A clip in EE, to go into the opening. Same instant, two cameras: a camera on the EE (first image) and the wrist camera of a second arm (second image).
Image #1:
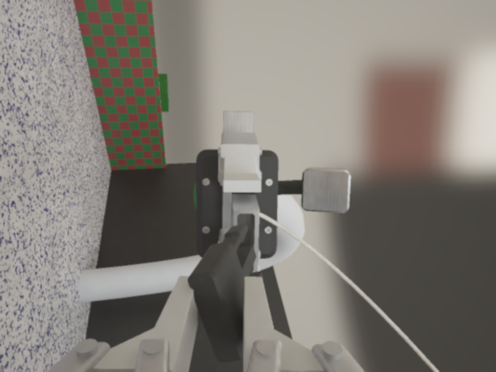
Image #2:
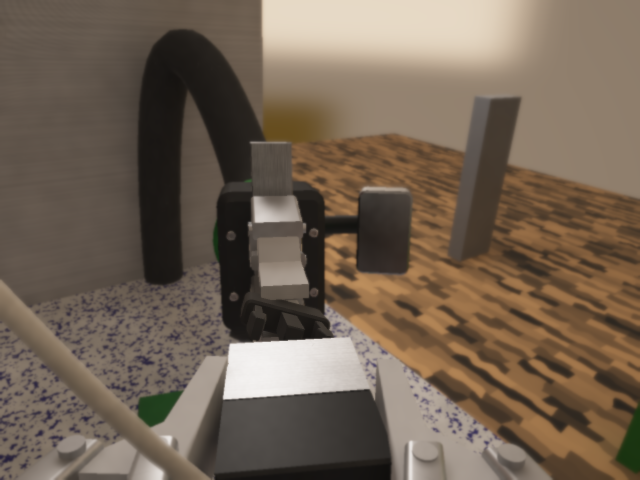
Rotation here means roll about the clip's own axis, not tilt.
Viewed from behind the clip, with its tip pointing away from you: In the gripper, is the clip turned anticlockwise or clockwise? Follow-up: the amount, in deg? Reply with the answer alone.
18 deg anticlockwise
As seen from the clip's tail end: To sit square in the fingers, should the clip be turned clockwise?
Yes
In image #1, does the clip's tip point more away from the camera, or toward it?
Away
